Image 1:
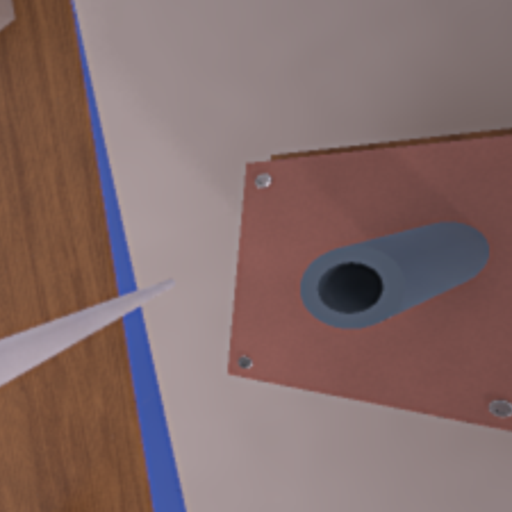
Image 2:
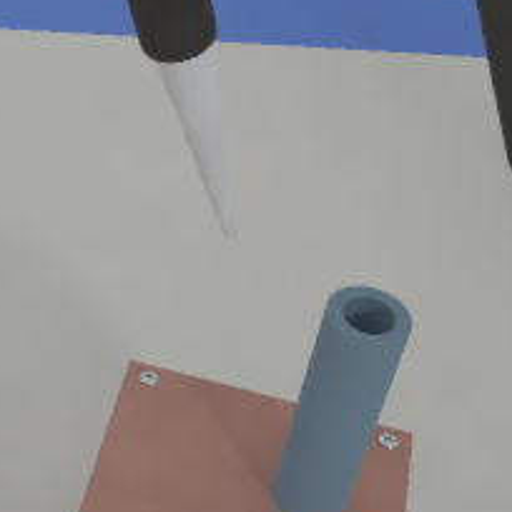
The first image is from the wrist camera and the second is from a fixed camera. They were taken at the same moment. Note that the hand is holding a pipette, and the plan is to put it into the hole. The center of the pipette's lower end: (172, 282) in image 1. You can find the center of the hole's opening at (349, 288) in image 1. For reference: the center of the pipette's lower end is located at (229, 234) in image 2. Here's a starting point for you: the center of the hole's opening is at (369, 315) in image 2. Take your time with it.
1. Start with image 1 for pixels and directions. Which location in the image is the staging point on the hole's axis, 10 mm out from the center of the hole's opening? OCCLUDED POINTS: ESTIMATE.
(326, 296)
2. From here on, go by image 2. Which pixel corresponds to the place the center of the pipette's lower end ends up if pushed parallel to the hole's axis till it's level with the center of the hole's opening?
(220, 276)
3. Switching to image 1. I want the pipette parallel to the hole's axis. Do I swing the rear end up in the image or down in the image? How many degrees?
Up, 8°
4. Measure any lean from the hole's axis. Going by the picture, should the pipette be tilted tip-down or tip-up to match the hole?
tip-down
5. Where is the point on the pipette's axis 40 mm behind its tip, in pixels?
(17, 353)
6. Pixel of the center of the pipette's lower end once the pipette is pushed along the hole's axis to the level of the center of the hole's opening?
(198, 276)
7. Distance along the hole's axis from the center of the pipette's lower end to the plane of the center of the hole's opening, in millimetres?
11 mm
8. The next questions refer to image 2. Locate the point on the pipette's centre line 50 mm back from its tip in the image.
(179, 38)
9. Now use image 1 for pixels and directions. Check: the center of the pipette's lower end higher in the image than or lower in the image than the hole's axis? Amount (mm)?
Higher, 11 mm
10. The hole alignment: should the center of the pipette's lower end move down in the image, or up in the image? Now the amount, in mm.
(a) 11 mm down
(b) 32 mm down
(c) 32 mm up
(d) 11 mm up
a
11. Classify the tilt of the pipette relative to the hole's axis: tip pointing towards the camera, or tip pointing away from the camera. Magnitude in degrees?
Towards, 20°
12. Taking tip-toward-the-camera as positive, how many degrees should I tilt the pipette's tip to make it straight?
-20 degrees
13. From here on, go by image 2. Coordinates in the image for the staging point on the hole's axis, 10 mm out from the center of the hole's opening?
(382, 275)
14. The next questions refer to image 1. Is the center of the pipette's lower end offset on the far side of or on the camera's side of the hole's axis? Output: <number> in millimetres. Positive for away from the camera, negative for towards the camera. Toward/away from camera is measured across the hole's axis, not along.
26
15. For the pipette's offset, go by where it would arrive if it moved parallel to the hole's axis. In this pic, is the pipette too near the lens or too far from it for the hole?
Too far
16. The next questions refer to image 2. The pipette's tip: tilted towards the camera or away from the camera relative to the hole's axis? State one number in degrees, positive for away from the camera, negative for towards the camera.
16
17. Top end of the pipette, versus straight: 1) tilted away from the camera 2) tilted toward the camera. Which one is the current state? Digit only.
2
